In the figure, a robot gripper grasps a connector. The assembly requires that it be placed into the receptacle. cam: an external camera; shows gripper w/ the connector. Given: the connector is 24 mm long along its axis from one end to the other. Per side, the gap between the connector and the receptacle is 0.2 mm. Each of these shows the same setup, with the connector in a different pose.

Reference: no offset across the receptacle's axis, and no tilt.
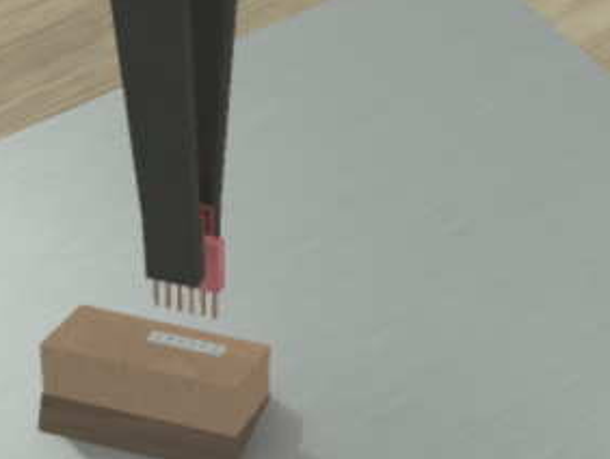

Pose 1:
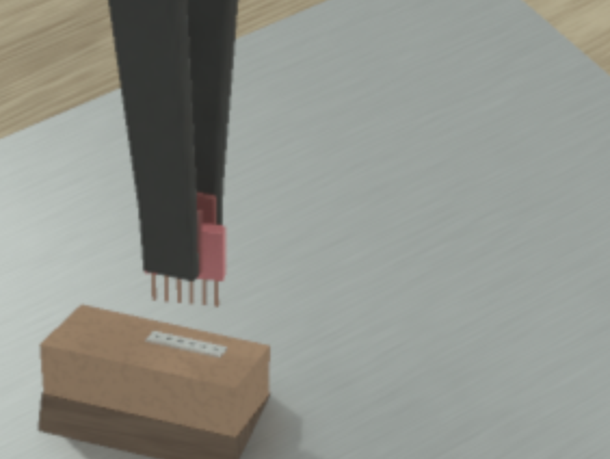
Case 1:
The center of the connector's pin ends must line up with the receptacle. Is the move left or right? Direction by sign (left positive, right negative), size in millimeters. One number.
0.0

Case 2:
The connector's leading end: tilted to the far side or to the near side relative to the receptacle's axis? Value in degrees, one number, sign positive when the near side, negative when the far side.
0

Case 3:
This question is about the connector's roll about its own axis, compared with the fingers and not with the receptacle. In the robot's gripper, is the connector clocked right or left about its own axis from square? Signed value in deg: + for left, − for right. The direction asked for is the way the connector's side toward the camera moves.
-13

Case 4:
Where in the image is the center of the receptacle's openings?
[186, 342]

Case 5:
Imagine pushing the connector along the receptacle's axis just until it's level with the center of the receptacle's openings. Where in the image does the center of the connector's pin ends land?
[186, 342]

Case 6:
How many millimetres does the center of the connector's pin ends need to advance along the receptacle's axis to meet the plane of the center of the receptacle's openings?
12.7 mm

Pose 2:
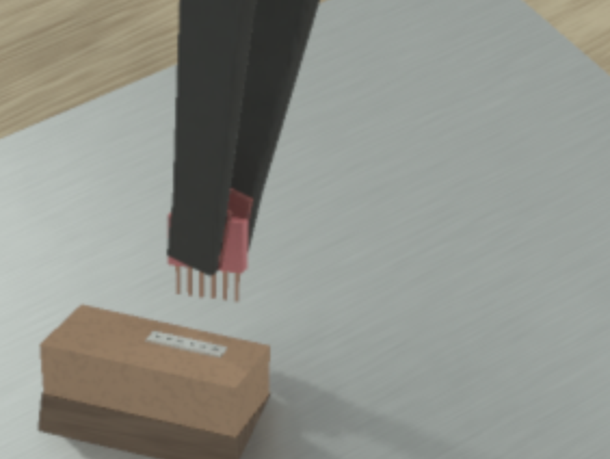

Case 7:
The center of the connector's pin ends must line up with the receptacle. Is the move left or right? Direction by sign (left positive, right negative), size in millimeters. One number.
6.2

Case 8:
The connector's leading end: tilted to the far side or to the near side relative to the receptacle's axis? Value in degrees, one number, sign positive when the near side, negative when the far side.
11

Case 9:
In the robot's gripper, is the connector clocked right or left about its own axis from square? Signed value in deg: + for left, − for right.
-16

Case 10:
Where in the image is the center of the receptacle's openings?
[186, 342]

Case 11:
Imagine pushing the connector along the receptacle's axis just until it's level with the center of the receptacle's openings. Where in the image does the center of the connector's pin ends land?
[207, 320]

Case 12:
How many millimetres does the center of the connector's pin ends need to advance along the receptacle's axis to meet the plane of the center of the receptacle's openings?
7.3 mm

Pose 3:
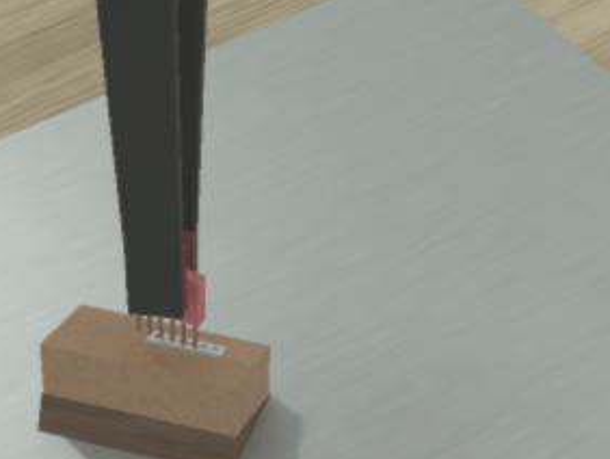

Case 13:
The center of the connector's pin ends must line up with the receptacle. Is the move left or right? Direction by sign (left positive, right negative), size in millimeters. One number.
-5.3

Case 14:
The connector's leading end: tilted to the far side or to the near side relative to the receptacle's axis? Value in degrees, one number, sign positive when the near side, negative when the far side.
-7

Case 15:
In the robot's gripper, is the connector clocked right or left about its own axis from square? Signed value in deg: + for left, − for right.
15

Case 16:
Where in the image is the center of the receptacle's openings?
[186, 342]

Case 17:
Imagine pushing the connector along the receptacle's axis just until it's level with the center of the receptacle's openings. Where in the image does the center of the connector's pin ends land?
[167, 348]

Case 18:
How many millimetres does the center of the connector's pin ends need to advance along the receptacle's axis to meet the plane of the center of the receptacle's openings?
3.0 mm

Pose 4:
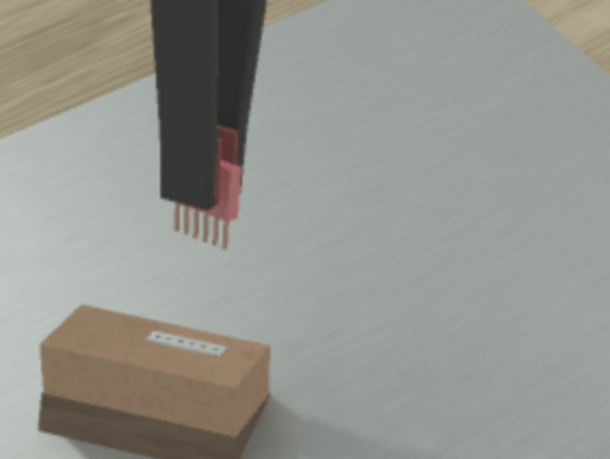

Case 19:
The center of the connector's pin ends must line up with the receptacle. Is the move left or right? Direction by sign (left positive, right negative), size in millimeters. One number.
4.4

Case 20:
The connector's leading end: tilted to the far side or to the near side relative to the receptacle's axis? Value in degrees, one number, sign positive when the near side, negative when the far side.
6

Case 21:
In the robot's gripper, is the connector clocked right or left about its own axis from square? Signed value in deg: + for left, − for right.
11

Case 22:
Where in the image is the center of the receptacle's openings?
[186, 342]

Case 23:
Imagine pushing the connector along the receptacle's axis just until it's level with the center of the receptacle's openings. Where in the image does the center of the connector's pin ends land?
[201, 323]

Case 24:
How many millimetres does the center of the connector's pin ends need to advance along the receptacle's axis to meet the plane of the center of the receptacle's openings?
26.7 mm

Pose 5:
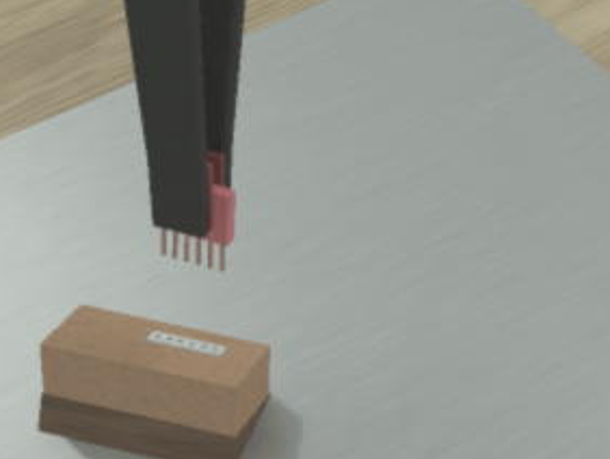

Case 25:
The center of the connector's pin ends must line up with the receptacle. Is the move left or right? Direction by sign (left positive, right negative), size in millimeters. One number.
2.1

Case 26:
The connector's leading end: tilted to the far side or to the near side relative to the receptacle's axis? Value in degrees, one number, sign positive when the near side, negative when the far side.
-1

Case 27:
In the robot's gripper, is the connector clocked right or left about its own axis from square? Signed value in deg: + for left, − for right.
0

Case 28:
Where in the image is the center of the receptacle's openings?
[186, 342]

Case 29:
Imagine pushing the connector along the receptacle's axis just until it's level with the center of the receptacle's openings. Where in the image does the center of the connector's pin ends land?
[194, 352]

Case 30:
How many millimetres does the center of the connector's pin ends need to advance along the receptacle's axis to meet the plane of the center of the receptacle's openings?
28.0 mm

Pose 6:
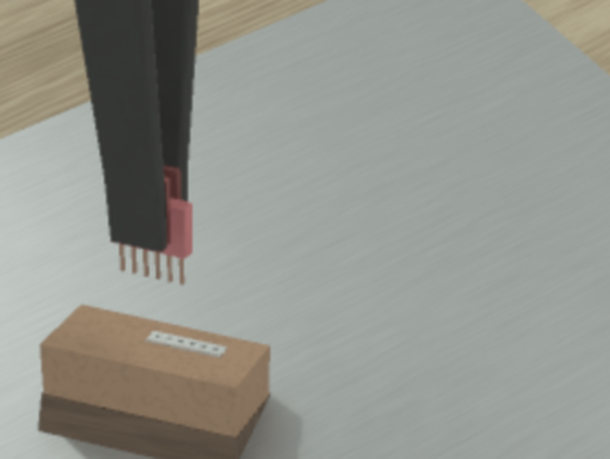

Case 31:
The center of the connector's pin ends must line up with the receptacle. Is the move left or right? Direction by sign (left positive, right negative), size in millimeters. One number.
-8.9

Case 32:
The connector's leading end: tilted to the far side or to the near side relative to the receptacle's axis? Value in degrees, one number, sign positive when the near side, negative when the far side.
0

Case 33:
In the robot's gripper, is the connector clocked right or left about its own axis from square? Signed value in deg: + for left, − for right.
0

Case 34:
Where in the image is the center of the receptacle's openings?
[186, 342]

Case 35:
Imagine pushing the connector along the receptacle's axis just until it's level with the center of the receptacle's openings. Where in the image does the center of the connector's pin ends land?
[154, 351]

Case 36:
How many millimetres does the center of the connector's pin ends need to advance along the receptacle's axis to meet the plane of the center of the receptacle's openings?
23.2 mm

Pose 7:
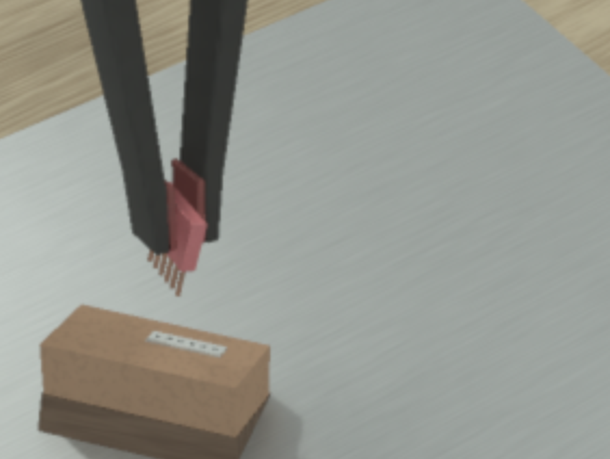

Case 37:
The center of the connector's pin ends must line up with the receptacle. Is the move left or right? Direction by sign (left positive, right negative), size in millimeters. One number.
-5.9

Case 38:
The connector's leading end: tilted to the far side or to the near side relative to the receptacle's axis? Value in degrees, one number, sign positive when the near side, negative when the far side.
-2

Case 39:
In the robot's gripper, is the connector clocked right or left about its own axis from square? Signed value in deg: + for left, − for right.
2

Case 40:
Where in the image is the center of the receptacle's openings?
[186, 342]

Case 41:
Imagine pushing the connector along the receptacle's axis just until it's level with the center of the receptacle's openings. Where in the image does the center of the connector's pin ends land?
[165, 343]

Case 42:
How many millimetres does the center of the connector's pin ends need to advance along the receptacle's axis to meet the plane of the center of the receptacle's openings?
20.8 mm
